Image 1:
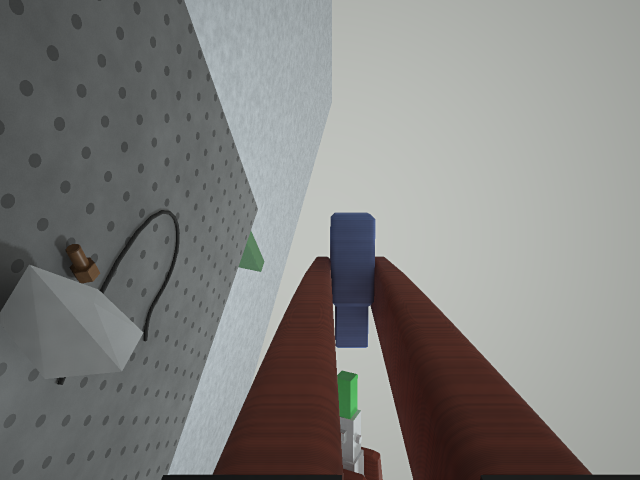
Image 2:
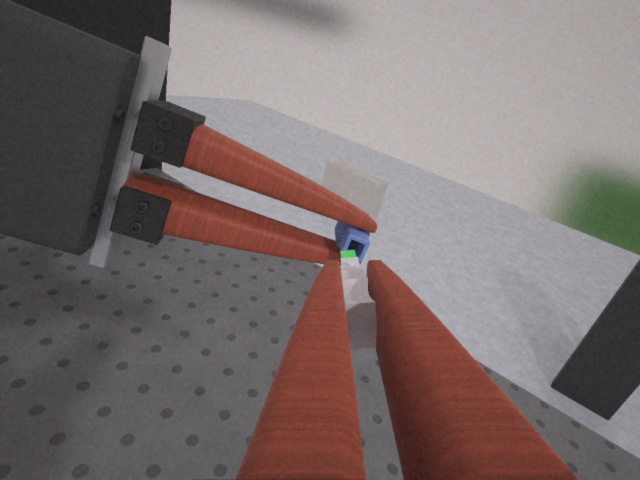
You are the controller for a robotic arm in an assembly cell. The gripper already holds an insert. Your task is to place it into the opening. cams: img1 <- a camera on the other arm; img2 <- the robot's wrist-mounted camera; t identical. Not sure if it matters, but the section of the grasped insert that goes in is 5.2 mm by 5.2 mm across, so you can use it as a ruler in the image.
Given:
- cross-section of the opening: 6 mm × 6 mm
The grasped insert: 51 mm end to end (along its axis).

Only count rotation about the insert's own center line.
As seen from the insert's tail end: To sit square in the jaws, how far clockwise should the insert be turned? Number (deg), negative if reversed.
5
